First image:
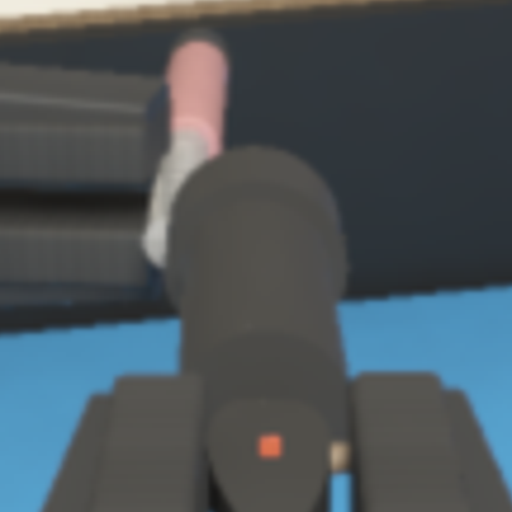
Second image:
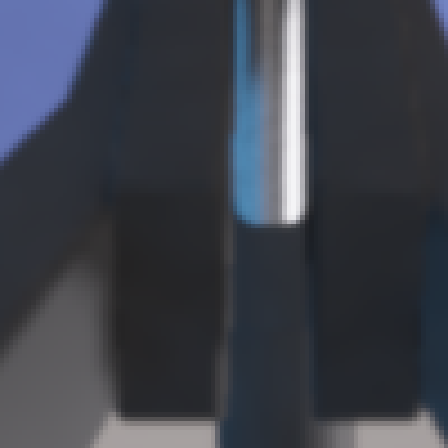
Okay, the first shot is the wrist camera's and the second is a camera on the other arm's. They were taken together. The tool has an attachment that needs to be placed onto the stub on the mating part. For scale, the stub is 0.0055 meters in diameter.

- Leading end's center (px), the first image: (253, 229)
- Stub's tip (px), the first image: (172, 242)
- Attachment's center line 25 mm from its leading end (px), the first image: (258, 310)
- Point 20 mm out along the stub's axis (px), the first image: (162, 308)
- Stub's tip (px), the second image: (268, 204)
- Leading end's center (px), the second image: (284, 149)
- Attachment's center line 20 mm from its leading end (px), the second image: (285, 317)
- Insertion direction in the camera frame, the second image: [0.00, -0.85, -0.53]
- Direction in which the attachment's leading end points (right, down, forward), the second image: [-0.01, -0.83, -0.55]
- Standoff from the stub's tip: 0 mm
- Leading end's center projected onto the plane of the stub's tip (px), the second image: (284, 145)
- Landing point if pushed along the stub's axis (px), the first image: (253, 228)

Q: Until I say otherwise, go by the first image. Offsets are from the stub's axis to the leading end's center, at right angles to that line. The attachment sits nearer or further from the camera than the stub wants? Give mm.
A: Nearer, 2 mm.

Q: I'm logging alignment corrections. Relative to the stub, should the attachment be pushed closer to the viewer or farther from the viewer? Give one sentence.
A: It should be pushed farther from the viewer.

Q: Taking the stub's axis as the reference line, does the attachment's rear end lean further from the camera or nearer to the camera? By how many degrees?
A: 1° nearer

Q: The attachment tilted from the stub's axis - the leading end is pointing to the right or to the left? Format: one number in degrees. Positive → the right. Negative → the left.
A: -1

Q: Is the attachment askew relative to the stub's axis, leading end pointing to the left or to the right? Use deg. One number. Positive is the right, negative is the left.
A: -1

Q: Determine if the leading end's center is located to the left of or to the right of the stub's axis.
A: Right
